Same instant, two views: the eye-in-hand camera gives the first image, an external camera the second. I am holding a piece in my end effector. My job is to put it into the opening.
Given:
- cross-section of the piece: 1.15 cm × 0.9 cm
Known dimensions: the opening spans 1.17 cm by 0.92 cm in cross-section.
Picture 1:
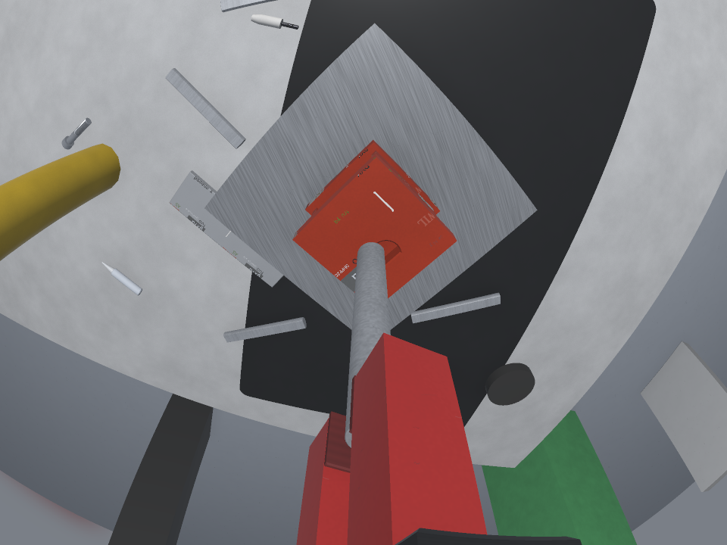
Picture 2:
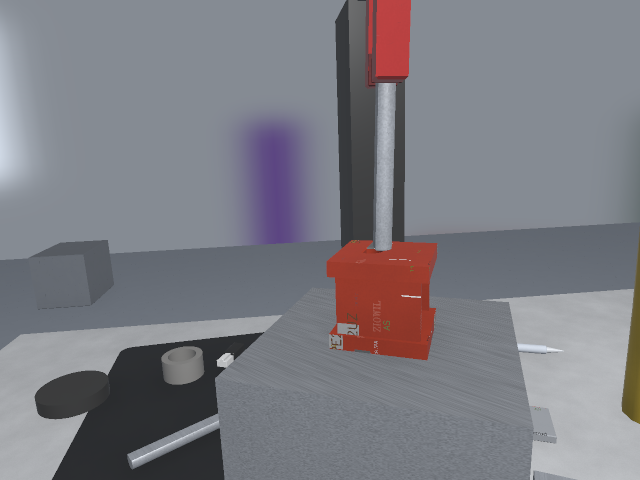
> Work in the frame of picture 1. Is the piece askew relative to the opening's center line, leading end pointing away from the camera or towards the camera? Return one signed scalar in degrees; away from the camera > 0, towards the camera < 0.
1
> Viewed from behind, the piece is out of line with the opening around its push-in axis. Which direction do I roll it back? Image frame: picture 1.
Clockwise
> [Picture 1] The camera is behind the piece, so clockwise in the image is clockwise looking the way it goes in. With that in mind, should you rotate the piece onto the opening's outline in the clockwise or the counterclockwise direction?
Rotate it in the clockwise direction.
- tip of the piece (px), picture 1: (371, 255)
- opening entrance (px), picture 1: (386, 254)
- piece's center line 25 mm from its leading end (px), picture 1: (371, 285)
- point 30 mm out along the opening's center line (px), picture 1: (390, 293)
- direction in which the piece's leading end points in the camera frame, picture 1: [0.00, -0.46, 0.89]
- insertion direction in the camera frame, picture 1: [-0.02, -0.47, 0.88]
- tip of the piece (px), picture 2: (380, 248)
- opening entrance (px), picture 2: (370, 250)
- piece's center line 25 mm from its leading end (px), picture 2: (381, 200)
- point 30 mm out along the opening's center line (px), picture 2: (370, 192)
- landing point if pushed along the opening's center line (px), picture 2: (380, 248)
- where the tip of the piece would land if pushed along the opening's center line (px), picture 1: (371, 254)
